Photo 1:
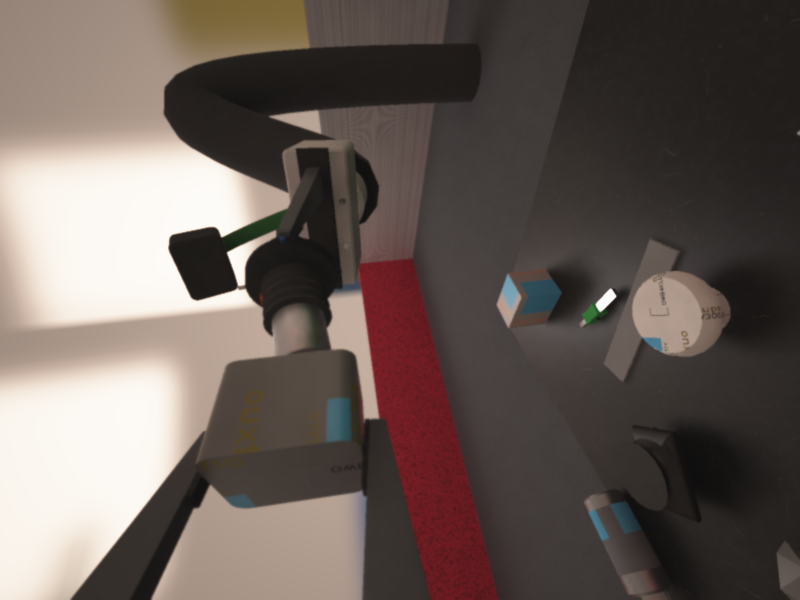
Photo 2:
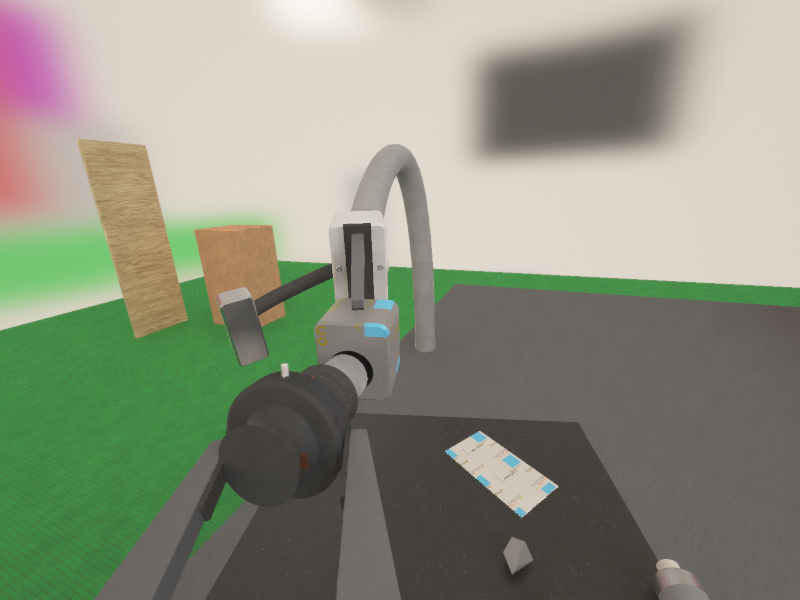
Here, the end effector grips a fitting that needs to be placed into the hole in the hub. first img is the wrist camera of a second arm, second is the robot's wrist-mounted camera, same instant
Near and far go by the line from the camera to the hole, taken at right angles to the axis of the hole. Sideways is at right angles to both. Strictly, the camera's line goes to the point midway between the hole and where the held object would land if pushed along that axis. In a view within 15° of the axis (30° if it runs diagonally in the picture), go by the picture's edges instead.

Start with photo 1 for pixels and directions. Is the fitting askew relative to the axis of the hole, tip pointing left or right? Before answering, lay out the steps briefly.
Tip at (305, 364)
50 mm back along its center line: (293, 282)
If it were straight, that would be at (312, 287)
The difference has a component of 19.3 px left
At about 2.03 px/mm, that's 19.3 / 2.03 = 9.5 mm
Its tail end leans asin(9.5 / 50) = 11° that way, so its tip points right
Final answer: Right

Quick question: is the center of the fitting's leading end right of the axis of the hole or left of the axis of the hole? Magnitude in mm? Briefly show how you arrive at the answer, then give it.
Tip at (305, 364), hole at (312, 380)
Gap along the axis ≈ 8.7 mm
Pushed straight in, it lands at (304, 382)
Its miss has a component of 8.0 px left
Scale that way ≈ 2.63 px/mm
Offset = 8.0 / 2.63 = 3.0 mm
Final answer: Left, 3.0 mm

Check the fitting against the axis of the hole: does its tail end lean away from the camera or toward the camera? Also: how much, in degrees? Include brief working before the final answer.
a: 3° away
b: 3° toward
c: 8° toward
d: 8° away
Tip at (305, 364)
50 mm back along its center line: (293, 282)
If it were straight, that would be at (312, 287)
The difference has a component of 4.5 px toward the camera
At about 1.52 px/mm, that's 4.5 / 1.52 = 3.0 mm
Its tail end leans asin(3.0 / 50) = 3° that way, so its tip points away from the camera
Final answer: b
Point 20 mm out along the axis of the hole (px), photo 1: (314, 342)
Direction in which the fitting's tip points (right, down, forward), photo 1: [0.30, 0.70, -0.64]
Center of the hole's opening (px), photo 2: (350, 371)
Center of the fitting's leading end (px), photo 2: (346, 375)
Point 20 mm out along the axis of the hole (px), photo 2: (339, 394)
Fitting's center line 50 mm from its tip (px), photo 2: (294, 428)
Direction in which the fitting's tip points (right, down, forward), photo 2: [0.23, -0.18, 0.96]
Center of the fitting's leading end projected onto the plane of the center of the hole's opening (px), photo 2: (351, 366)

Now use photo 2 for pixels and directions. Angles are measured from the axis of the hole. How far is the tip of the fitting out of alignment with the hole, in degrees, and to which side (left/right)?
10 degrees, right
